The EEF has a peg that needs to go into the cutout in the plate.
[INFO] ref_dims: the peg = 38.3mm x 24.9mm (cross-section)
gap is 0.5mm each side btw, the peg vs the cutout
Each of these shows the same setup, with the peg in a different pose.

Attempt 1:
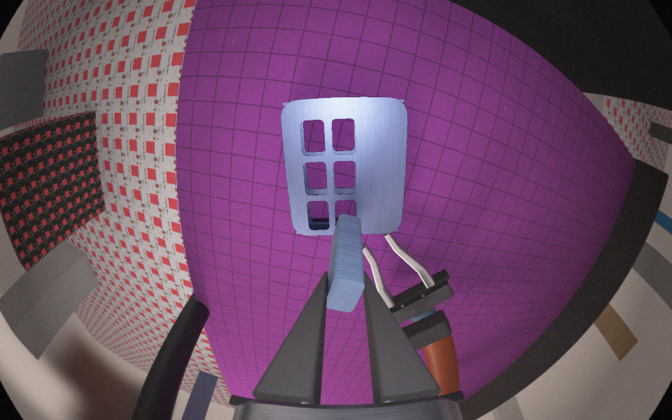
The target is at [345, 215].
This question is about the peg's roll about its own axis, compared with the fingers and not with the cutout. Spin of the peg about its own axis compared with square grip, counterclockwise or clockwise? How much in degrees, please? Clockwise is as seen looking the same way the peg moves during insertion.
Clockwise, 16.7°
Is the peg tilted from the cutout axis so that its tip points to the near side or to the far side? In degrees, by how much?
Near side, 2.4°
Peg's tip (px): [346, 229]
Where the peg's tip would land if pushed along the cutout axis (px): [345, 220]
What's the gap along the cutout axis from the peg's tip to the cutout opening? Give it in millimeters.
Hard to tell at this size: about 0 to 26 mm. A closer look would help.

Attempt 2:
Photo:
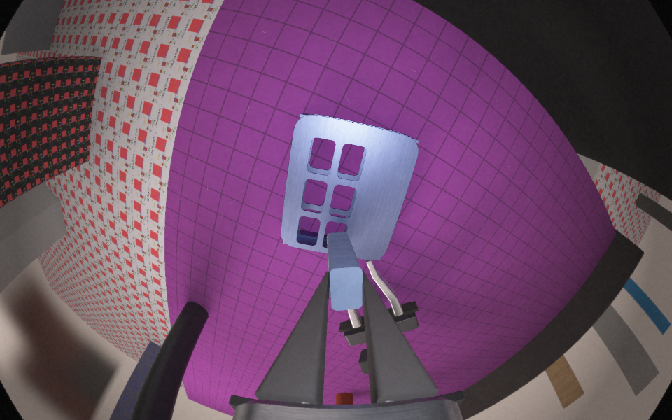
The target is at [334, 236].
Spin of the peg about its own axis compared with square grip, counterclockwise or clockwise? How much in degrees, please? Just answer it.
Counterclockwise, 0.6°
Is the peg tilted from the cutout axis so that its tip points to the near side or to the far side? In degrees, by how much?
Far side, 15.3°
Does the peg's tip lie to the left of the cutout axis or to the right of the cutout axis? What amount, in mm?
Right, 4.2 mm
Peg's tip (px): [337, 248]
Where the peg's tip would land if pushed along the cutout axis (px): [338, 240]
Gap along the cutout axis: 17.3 mm

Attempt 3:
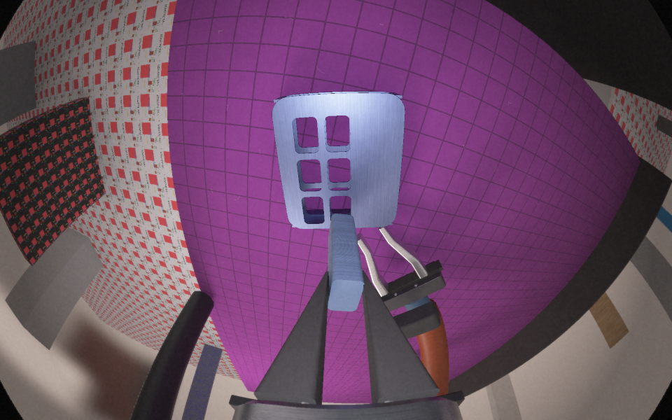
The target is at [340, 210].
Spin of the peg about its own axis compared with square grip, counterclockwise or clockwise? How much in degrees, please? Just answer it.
Clockwise, 10.0°
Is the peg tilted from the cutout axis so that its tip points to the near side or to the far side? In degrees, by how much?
Far side, 4.5°
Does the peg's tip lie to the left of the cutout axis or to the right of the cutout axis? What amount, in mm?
Right, 0.4 mm
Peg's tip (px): [340, 228]
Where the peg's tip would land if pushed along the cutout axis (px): [340, 215]
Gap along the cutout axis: 27.1 mm

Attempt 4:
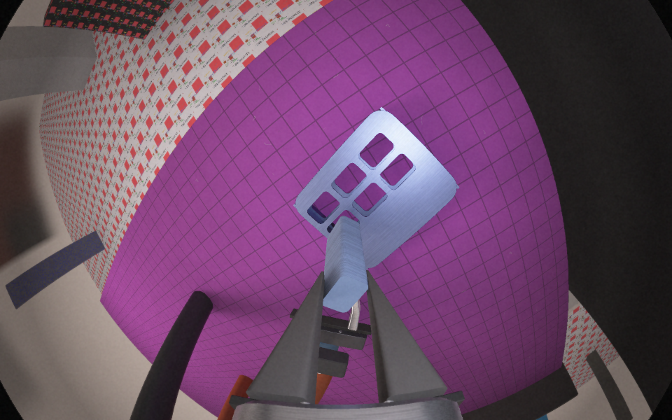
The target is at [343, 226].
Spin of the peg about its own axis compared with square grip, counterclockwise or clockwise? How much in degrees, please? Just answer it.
Clockwise, 30.9°
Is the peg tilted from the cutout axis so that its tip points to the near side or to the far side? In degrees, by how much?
Near side, 3.0°
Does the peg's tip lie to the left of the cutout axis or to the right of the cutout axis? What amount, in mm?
Right, 2.5 mm
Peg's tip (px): [343, 232]
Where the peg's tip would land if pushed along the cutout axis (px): [345, 224]
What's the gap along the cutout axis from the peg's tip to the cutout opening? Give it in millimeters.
Hard to tell at this size: about 0 to 26 mm. A closer look would help.

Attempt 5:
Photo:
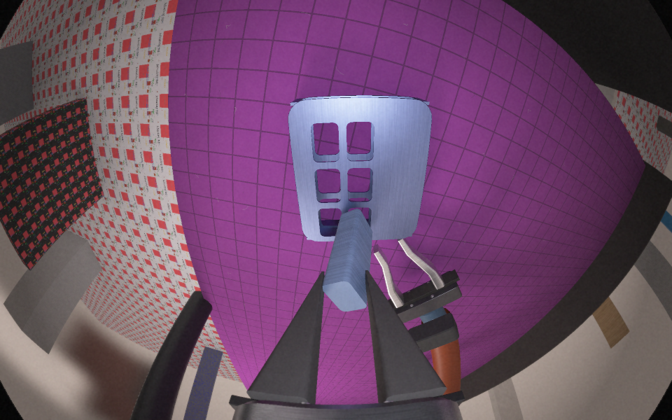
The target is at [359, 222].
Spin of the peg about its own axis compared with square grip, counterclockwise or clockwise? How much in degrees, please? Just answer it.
Counterclockwise, 27.1°
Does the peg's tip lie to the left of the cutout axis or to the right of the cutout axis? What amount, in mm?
Left, 3.3 mm
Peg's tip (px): [356, 224]
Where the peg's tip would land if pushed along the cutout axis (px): [356, 221]
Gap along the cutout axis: 5.5 mm

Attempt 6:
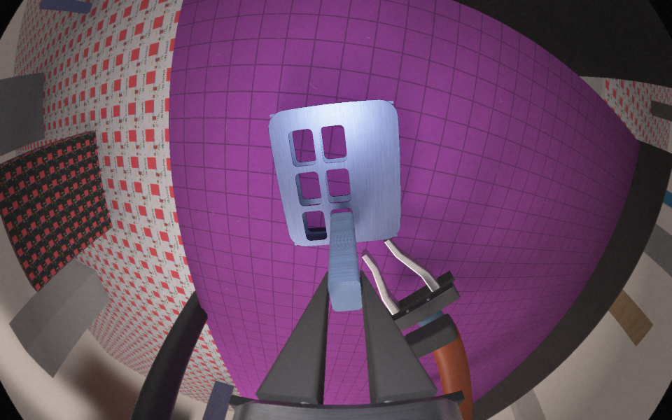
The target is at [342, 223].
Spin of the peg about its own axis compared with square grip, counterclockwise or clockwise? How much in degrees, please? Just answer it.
Counterclockwise, 4.9°
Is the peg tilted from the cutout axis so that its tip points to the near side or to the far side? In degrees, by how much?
Near side, 5.7°
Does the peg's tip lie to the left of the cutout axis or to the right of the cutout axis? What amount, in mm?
Right, 0.8 mm
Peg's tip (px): [343, 227]
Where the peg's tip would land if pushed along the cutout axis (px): [343, 222]
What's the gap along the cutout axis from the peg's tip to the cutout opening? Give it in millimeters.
Hard to tell at this size: about 0 to 16 mm. A closer look would help.

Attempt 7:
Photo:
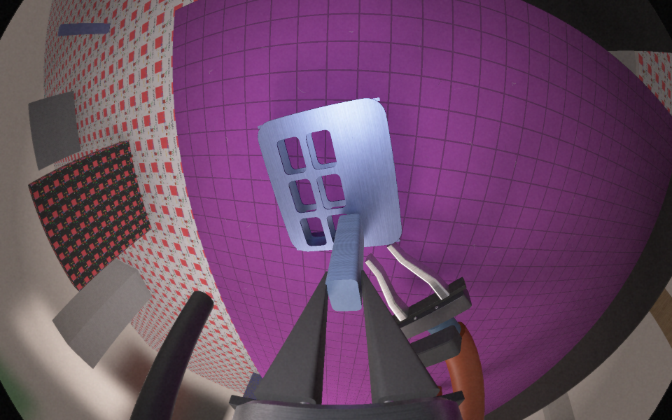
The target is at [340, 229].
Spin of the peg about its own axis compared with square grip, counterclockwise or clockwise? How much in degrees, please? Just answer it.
Counterclockwise, 7.8°
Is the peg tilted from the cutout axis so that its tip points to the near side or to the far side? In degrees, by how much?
Near side, 0.8°
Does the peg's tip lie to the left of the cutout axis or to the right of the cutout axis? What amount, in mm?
Right, 12.4 mm
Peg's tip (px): [351, 229]
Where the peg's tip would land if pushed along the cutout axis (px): [351, 228]
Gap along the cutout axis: 1.5 mm

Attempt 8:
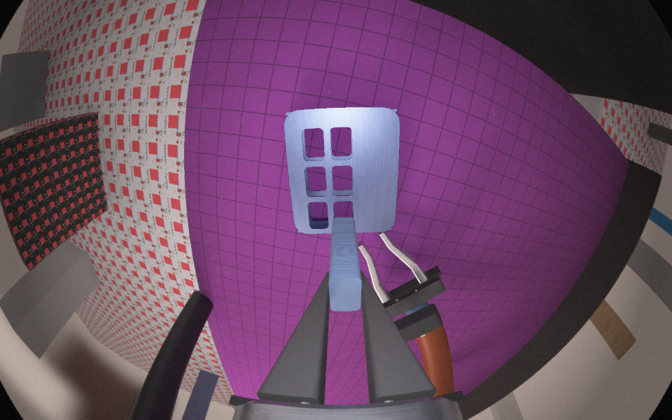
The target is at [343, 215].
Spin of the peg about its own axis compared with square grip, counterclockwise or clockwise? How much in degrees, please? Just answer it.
0.0°
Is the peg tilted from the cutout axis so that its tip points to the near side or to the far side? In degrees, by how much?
0.0°
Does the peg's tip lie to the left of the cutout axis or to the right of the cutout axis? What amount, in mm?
0.0 mm
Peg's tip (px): [343, 232]
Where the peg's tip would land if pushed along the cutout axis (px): [343, 215]
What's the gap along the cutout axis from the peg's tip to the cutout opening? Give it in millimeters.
Hard to tell at this size: about 17 to 48 mm. A closer look would help.
